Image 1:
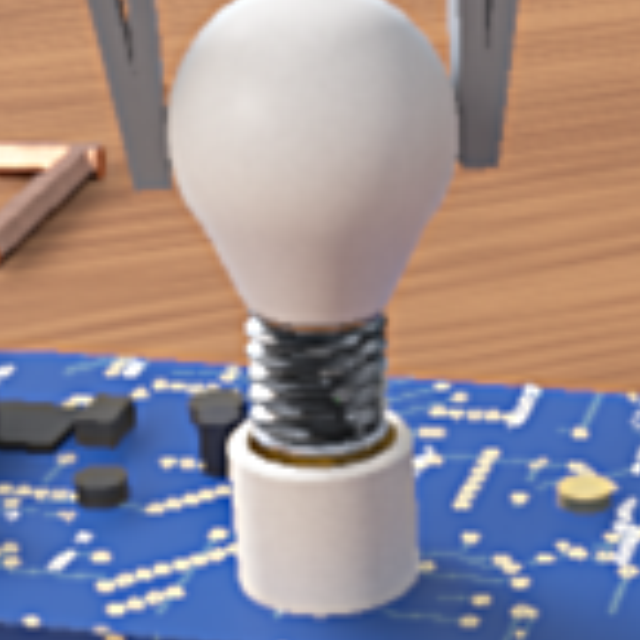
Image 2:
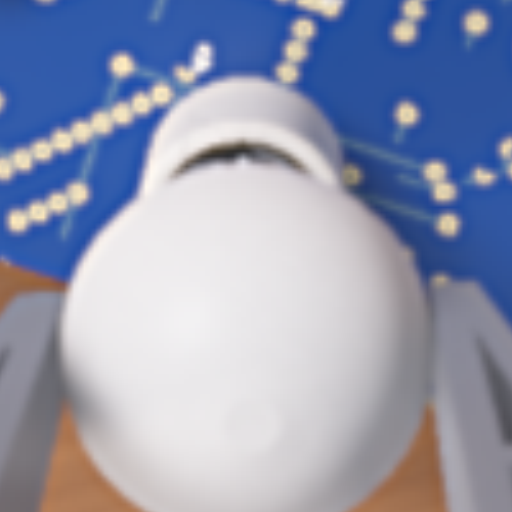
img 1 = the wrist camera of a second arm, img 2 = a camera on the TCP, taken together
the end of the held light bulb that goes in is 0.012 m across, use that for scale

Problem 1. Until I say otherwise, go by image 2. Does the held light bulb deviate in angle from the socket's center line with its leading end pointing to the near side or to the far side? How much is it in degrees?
0°

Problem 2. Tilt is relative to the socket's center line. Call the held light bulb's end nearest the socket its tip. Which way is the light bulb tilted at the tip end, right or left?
Left

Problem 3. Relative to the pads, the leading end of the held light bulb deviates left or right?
Left

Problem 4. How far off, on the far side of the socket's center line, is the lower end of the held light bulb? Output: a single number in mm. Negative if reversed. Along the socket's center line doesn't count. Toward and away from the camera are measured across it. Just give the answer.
0

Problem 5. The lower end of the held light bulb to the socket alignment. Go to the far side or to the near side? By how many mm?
0 mm
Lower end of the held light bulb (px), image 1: (320, 430)
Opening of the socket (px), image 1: (321, 437)
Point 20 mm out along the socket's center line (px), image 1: (306, 211)
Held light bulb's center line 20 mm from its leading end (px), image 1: (315, 205)
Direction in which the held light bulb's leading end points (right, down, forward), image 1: [-0.02, 0.88, 0.47]
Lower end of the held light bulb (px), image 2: (240, 219)
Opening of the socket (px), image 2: (242, 223)
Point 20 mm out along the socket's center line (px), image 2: (234, 320)
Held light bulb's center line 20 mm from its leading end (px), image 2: (245, 315)
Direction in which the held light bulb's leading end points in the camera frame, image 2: [-0.02, -0.26, 0.97]
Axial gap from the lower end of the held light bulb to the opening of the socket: 0 mm
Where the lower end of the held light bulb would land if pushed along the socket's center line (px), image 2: (240, 218)
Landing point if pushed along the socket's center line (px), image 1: (320, 434)

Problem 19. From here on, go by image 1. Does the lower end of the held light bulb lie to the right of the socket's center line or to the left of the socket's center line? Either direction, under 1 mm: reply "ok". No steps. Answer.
ok
